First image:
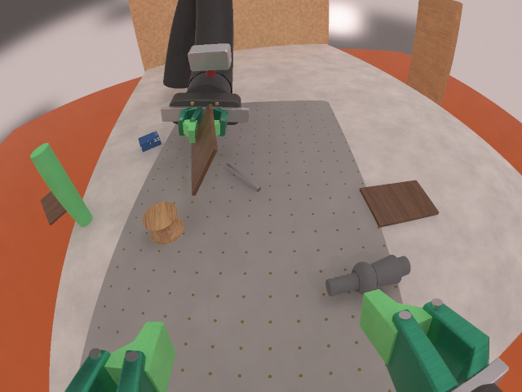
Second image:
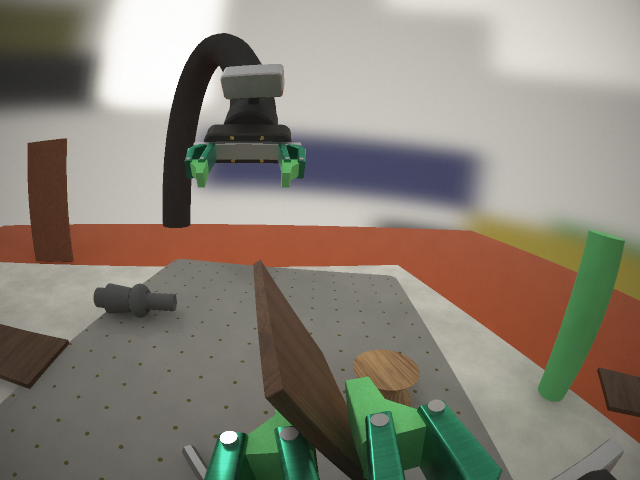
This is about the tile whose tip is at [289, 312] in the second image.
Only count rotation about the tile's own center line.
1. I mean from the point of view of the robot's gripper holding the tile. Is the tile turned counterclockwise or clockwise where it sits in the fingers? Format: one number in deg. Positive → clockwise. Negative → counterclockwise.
-22.9

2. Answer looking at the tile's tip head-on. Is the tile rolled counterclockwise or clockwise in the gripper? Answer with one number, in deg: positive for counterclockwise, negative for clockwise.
-22.9
